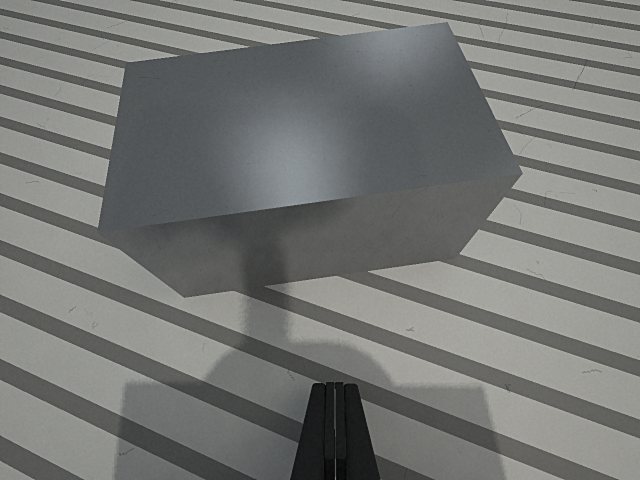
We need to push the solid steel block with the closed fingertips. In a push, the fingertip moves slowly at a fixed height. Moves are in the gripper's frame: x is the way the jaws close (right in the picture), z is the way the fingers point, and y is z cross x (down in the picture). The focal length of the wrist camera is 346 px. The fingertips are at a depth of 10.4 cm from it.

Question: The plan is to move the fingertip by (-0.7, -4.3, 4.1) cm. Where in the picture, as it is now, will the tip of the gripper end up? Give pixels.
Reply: (314, 221)

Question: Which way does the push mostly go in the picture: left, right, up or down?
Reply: up

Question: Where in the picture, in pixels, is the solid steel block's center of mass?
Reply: (306, 169)

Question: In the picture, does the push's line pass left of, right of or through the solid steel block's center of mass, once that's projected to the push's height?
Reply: Through it

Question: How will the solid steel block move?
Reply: It slides along with almost no turn.

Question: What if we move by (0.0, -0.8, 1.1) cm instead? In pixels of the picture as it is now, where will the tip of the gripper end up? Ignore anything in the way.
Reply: (334, 348)

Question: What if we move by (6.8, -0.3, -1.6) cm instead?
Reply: (612, 434)
